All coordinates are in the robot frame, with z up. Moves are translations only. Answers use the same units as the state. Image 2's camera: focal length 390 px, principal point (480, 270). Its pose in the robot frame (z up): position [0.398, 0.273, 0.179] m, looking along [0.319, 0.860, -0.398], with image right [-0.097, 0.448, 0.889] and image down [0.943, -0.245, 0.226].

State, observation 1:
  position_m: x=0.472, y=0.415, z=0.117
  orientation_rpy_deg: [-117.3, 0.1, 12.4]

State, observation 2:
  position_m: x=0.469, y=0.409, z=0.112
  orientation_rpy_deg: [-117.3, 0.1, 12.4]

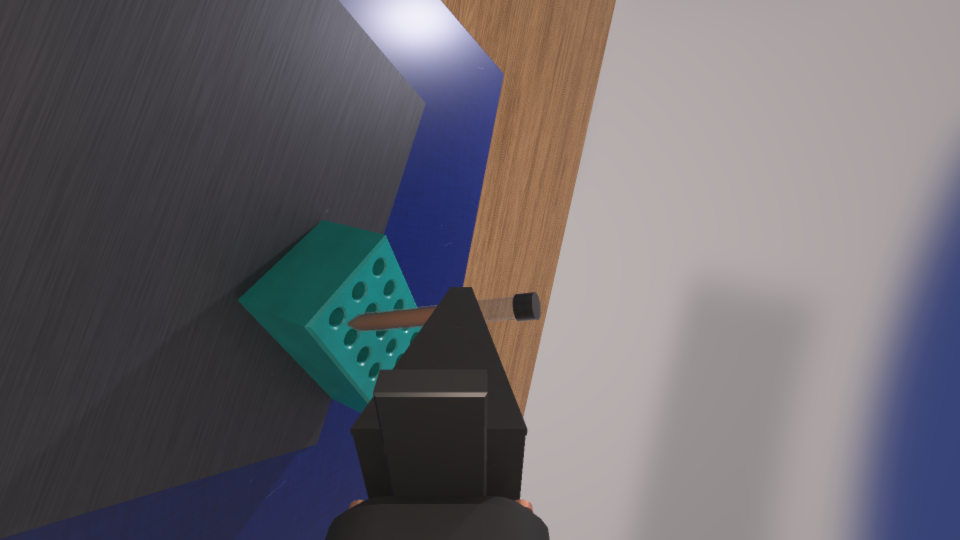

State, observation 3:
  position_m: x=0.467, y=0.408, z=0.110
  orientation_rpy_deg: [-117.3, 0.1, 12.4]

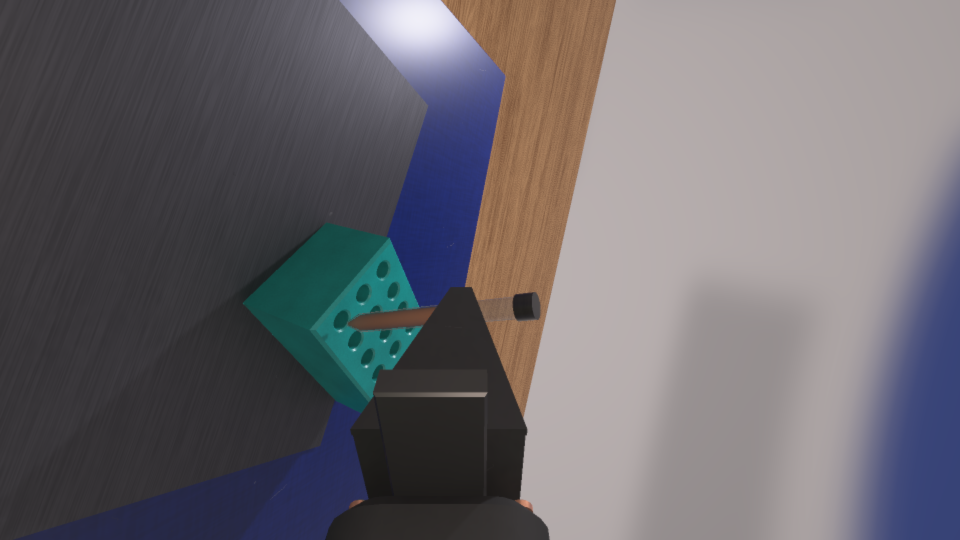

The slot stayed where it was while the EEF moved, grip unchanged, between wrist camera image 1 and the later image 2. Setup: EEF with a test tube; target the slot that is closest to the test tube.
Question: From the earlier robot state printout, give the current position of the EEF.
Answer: x=0.467, y=0.408, z=0.110
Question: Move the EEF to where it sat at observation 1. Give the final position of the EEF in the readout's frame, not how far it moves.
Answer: x=0.472, y=0.415, z=0.117
